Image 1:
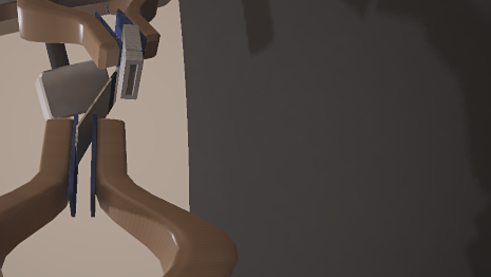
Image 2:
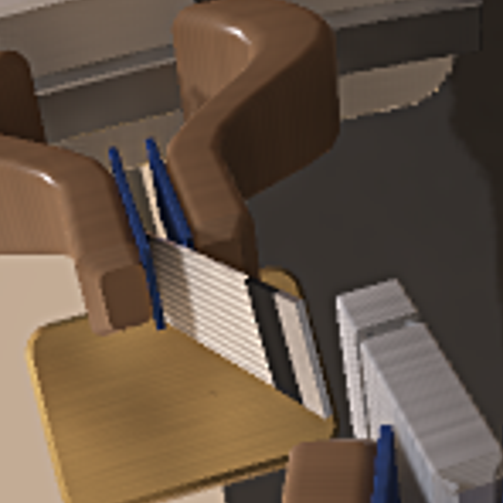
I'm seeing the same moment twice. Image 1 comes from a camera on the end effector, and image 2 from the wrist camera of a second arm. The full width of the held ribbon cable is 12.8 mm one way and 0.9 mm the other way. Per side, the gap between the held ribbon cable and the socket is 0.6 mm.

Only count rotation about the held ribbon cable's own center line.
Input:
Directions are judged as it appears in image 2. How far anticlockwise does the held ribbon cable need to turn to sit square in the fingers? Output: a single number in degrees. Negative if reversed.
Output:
-4
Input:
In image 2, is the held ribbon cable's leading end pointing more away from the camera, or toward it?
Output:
Toward
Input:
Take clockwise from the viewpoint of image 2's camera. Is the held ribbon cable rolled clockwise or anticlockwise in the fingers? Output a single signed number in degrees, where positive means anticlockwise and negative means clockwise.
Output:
4
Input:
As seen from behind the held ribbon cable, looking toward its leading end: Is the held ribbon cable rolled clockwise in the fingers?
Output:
Yes
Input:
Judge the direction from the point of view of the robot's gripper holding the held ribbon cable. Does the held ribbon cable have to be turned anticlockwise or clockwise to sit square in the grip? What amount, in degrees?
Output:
4 degrees anticlockwise
